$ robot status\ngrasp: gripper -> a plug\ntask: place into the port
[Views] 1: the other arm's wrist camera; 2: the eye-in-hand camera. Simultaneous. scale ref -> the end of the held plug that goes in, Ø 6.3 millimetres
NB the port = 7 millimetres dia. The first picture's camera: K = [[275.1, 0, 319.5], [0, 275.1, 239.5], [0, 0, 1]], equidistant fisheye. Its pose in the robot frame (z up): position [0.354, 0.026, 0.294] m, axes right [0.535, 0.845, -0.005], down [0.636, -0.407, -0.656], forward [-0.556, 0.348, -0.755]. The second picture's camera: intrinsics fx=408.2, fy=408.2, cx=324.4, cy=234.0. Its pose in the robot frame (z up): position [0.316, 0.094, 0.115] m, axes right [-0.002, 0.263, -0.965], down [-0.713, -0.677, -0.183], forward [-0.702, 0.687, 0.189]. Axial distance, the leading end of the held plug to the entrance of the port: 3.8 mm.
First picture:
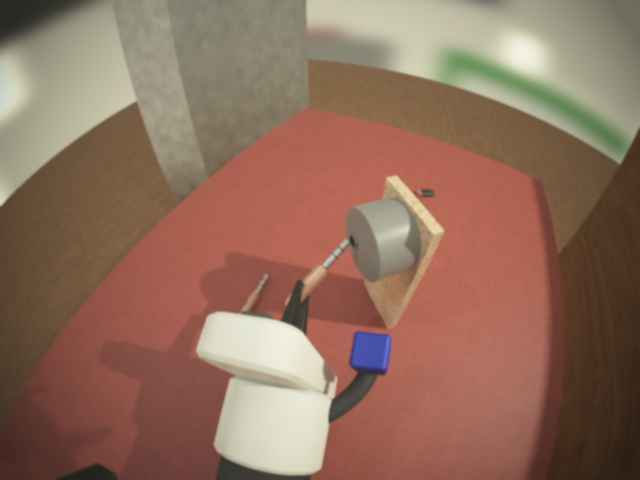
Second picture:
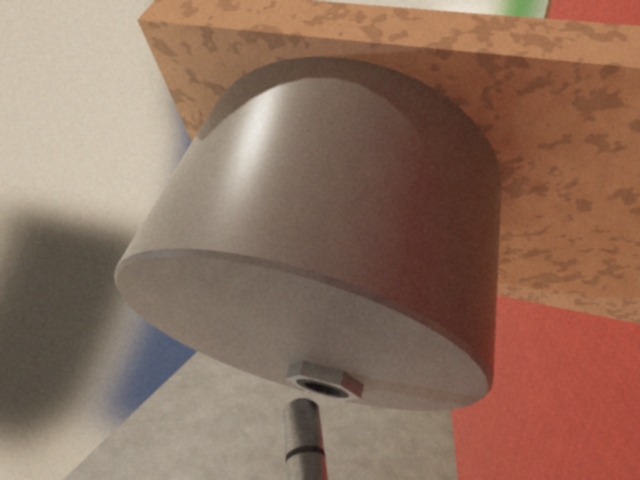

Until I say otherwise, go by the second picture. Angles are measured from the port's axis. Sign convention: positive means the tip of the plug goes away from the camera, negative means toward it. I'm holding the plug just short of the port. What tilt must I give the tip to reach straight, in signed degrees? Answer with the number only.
-26
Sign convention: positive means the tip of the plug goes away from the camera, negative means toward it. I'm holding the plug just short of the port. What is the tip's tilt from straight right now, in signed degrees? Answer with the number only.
26
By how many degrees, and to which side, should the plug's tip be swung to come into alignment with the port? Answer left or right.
19 degrees, right
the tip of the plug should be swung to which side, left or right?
right
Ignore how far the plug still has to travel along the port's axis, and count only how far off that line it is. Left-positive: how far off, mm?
3 mm
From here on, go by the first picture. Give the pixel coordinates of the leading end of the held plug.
(348, 240)
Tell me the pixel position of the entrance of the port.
(352, 241)
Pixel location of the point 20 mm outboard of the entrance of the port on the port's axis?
(329, 247)
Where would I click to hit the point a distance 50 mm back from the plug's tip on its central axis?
(306, 286)
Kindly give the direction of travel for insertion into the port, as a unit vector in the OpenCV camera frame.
[0.94, -0.26, 0.22]
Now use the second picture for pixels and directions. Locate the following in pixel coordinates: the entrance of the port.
(322, 388)
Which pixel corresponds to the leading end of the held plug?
(300, 405)
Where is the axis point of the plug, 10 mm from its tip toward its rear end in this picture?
(305, 462)
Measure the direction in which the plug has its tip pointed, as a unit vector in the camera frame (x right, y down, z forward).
[-0.13, -0.56, 0.81]
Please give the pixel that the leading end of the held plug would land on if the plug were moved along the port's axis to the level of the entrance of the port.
(306, 383)
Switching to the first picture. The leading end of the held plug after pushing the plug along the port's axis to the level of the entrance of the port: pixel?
(352, 239)
